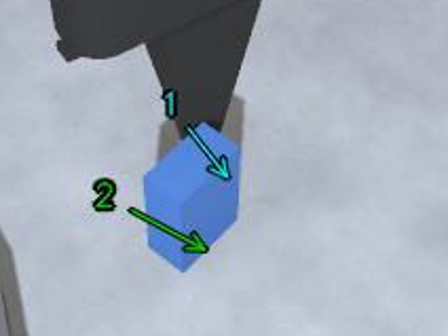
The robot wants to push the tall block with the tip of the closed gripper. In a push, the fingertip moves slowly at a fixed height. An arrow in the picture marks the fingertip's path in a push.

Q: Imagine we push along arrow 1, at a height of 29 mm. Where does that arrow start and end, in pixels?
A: From [187, 127] to [226, 176]

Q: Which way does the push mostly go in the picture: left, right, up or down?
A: down

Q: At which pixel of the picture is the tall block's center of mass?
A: [192, 199]

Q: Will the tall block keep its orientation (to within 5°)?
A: No.
